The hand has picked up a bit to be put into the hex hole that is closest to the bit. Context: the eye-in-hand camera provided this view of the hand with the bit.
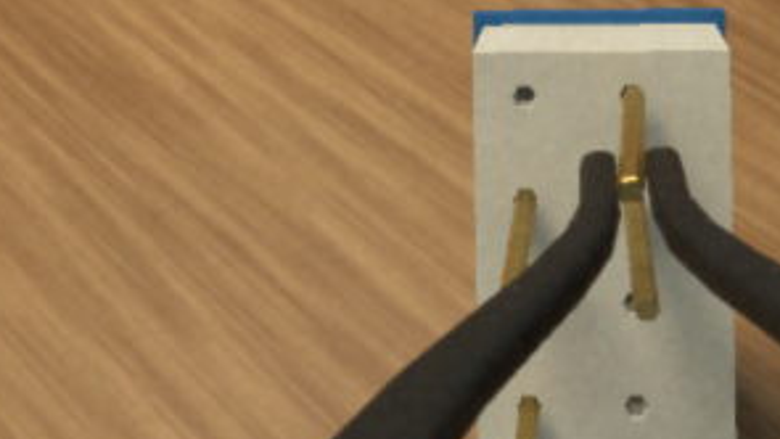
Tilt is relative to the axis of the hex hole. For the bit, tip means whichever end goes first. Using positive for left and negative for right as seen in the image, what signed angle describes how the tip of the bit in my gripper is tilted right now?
-3°

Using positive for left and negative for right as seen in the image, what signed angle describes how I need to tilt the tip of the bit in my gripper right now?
3°

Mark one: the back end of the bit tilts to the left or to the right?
left

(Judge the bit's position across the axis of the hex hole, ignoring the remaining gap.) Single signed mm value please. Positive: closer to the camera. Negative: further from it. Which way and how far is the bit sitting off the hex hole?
1.1
